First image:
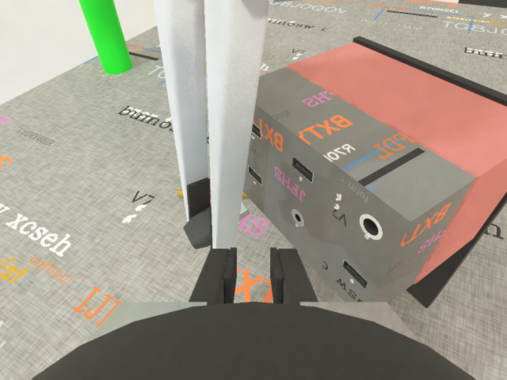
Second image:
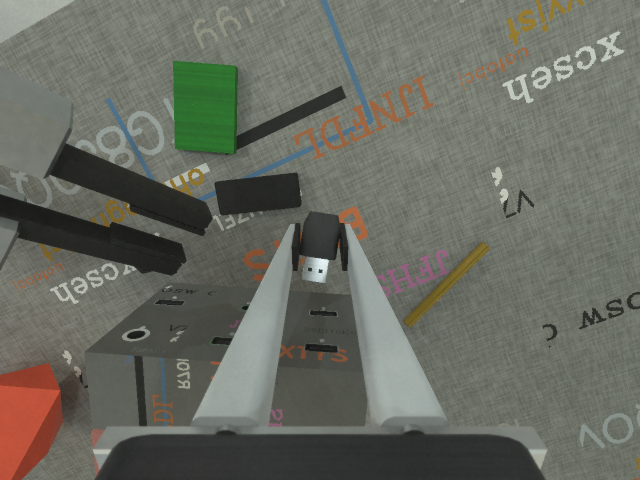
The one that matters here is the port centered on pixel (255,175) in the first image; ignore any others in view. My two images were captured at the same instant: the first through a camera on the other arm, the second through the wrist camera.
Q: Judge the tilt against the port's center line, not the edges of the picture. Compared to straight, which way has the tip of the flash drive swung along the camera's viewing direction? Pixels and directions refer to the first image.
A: Toward the camera
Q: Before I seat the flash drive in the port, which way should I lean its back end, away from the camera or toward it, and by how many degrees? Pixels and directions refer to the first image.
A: Toward the camera, by 14 degrees.
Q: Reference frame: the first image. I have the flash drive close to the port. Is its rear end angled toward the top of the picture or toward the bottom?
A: Bottom
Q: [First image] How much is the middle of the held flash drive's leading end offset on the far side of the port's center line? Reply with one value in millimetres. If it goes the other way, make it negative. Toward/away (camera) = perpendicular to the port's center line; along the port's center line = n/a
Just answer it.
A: 4.4
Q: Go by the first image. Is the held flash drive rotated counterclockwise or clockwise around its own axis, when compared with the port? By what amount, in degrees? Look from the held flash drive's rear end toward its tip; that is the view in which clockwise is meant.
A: counterclockwise, 2°
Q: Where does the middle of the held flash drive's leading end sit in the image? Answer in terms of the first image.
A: (244,204)
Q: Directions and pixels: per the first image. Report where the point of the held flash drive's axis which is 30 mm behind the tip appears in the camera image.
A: (195,234)
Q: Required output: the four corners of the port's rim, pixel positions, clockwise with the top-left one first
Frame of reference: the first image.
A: (248,165), (261,178), (261,185), (249,172)
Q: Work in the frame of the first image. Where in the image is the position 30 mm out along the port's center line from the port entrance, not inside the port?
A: (205,198)
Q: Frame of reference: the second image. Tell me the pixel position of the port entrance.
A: (323,313)
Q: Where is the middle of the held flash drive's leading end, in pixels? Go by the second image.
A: (313,281)
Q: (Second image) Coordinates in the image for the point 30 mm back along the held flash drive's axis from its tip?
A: (322,221)
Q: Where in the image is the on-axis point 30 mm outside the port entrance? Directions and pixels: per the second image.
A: (327,252)
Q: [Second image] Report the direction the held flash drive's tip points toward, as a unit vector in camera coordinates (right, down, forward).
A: [-0.16, 0.99, 0.01]
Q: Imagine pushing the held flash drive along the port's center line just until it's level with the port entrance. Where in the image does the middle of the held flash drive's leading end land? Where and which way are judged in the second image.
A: (312,303)
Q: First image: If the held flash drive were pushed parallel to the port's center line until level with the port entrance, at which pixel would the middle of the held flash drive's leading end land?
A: (261,195)
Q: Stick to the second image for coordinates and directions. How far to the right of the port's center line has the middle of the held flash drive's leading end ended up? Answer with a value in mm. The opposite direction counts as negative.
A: -5.8
